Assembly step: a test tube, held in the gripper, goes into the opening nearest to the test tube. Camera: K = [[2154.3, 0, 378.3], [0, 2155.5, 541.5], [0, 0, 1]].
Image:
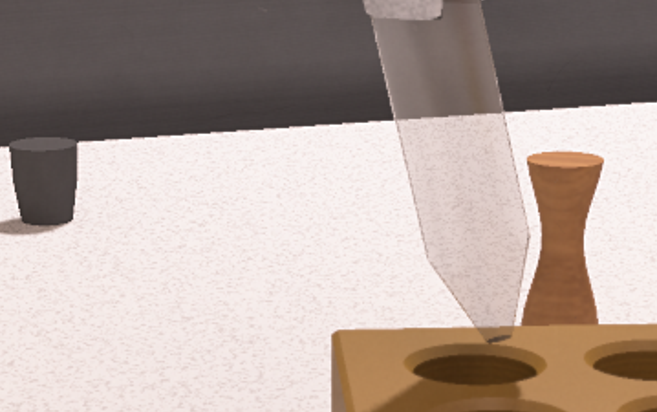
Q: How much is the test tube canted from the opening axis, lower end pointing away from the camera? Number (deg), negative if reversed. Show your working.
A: If it were straight, the test tube would be seen about 74° from end-on
It's seen about 78° from end-on
Its top leans 78 - 74 = 4° further from the camera, so its lower end points nearer to the camera
=> -4
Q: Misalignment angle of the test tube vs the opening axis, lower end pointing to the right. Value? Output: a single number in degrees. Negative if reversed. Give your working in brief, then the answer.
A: Lower end at [499, 338]
50 mm back along its center line: [442, 84]
If it were straight, that would be at [505, 79]
The difference has a component of 63.2 px to the left
At about 5.36 px/mm, that's 63.2 / 5.36 = 11.8 mm
Its top leans asin(11.8 / 50) = 14° that way, so its lower end points to the right
=> 14
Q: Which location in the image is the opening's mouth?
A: [475, 363]
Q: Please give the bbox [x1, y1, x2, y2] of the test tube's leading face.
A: [486, 334, 512, 342]
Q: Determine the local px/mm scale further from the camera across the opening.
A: 1.5
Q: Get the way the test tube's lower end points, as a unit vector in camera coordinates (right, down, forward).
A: [0.23, 0.93, 0.29]
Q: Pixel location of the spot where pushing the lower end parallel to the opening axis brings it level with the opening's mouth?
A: [498, 364]
